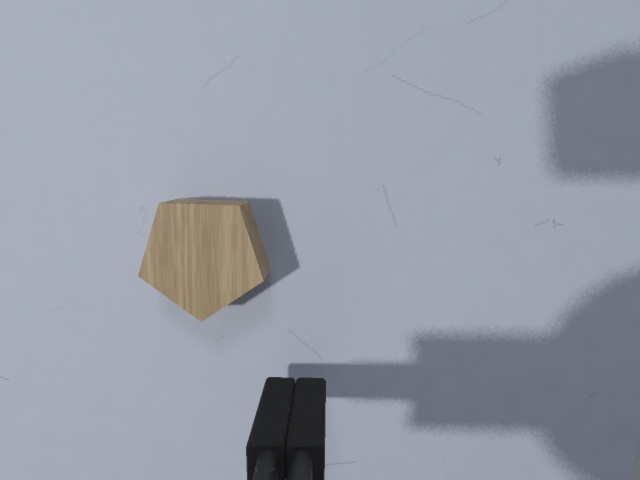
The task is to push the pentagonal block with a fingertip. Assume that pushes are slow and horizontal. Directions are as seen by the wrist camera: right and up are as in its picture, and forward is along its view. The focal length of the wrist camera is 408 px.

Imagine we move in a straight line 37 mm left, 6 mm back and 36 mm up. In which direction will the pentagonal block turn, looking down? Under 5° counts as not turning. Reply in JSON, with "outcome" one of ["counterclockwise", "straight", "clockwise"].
{"outcome": "clockwise"}
